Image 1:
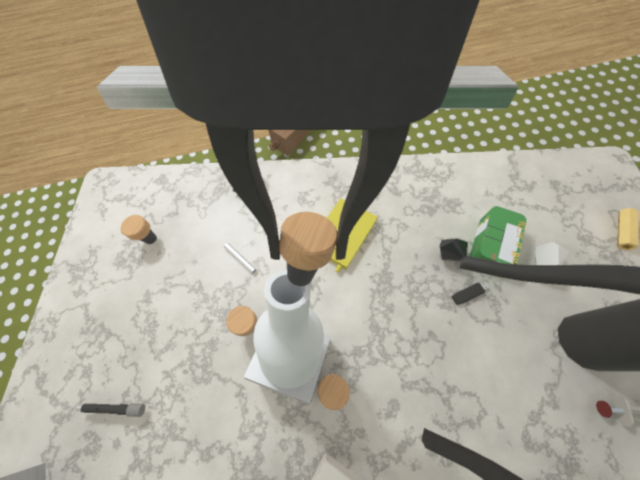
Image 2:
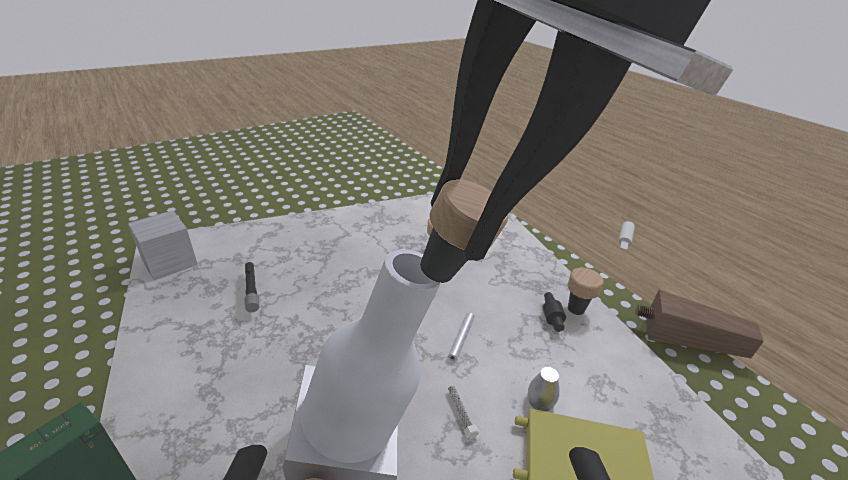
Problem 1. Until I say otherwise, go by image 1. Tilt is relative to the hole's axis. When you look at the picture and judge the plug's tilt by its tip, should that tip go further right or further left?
The tip should go further right.
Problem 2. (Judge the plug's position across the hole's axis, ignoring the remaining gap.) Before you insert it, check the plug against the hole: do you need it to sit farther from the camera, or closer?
Closer
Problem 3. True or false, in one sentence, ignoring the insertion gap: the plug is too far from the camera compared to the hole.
True, it is too far from the camera.
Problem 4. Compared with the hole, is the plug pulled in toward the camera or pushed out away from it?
Pushed out
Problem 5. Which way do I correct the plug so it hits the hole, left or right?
left
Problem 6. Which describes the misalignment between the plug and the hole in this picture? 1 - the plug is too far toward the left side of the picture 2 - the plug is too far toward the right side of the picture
2
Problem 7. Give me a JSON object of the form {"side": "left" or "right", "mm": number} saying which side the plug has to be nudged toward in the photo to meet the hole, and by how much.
{"side": "left", "mm": 6.6}
